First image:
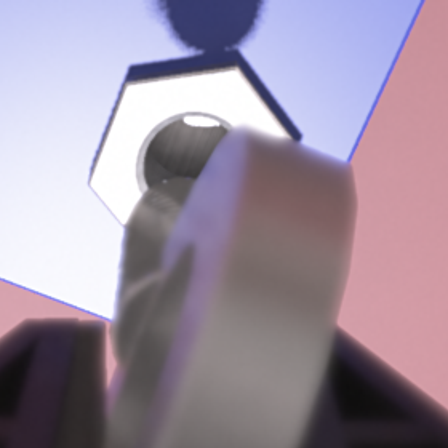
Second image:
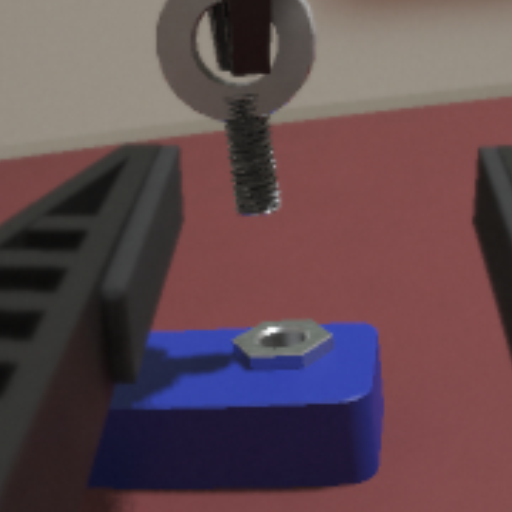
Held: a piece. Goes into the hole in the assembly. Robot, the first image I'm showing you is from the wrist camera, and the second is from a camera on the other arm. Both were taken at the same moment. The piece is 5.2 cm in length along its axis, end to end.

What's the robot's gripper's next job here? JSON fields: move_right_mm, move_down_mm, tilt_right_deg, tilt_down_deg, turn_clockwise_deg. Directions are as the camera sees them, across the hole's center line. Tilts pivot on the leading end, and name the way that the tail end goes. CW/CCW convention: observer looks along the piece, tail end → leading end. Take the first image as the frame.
{"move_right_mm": 1.2, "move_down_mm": 2.1, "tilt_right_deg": 0, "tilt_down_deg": 1, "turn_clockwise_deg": 0}
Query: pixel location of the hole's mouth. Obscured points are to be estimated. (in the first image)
(194, 170)
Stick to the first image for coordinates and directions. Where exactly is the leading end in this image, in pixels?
(182, 234)
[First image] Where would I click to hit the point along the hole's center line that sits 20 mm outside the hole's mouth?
(195, 224)
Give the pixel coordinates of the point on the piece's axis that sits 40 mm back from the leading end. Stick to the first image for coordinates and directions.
(185, 434)
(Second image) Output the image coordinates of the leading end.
(258, 209)
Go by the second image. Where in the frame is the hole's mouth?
(282, 336)
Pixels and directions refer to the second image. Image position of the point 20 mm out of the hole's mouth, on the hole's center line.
(271, 251)
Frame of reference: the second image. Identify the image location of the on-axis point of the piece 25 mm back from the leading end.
(243, 93)
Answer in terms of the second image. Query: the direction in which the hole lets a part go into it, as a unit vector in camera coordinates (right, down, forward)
[0.10, 0.96, 0.25]
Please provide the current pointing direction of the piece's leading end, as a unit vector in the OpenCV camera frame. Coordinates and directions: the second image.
[0.12, 0.96, 0.25]
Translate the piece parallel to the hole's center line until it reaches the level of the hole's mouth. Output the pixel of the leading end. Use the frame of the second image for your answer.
(274, 340)
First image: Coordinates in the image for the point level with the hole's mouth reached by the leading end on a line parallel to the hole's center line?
(182, 150)
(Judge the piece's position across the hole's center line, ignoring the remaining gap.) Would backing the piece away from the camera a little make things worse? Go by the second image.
No
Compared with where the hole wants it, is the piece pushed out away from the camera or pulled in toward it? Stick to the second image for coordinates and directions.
Pulled in
